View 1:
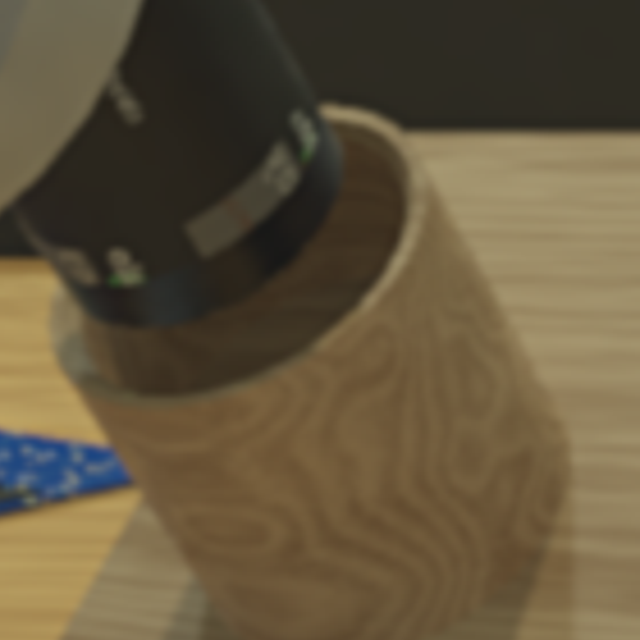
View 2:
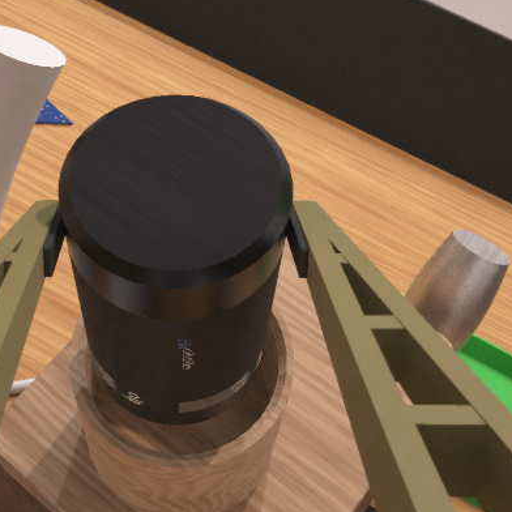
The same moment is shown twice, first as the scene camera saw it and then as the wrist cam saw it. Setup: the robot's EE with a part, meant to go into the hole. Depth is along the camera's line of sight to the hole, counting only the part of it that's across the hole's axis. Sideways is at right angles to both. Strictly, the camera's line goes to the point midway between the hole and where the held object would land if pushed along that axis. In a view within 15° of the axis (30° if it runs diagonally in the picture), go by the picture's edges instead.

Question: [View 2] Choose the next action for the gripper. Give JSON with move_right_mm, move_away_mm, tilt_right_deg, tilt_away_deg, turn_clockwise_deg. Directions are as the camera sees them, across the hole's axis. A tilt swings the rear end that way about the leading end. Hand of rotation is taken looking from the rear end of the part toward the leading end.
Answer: {"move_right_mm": 1.1, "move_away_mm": 0.0, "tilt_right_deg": 0, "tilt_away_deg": 0, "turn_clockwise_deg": 0}
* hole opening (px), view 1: (235, 253)
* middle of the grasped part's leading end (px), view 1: (208, 225)
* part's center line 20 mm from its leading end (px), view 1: (139, 111)
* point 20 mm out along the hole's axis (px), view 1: (168, 140)
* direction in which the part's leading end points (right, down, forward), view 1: [0.39, 0.74, 0.54]
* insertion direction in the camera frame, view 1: [0.39, 0.74, 0.54]
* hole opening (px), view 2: (181, 354)
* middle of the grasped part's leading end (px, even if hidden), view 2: (176, 344)
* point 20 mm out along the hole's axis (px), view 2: (181, 316)
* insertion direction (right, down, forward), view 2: [0.01, 0.57, 0.82]
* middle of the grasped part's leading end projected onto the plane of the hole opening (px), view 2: (176, 354)
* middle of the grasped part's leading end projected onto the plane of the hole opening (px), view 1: (227, 257)
